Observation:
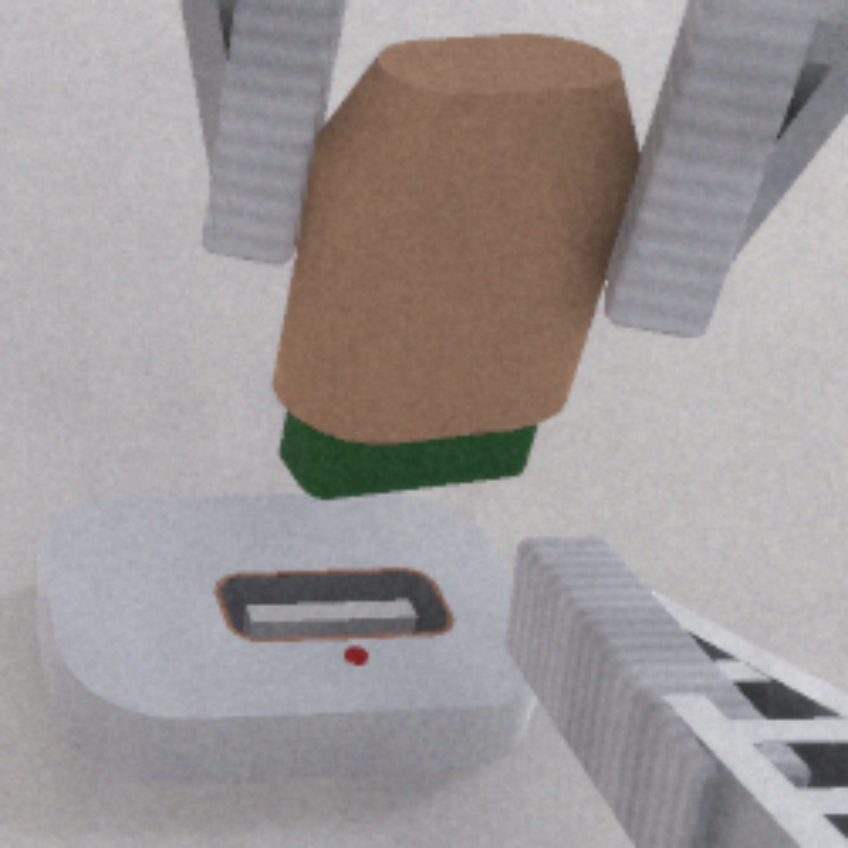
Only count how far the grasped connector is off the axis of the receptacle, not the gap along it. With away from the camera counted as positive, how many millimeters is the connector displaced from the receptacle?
-6 mm
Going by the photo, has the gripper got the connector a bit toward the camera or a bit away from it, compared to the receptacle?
A bit toward the camera, 6 mm.
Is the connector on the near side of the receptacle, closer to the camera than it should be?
Yes
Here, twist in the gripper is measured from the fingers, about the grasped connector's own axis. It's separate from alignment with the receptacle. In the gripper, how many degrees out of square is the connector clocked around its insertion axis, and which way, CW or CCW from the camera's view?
32° CCW
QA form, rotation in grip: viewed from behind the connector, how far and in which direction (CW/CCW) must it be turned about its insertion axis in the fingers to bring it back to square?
32° CW
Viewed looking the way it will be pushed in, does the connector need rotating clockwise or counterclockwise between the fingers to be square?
clockwise
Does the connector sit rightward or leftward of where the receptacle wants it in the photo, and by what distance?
Rightward, 3 mm
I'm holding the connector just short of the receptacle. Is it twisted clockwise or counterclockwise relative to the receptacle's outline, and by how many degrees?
Counterclockwise, 8 degrees.
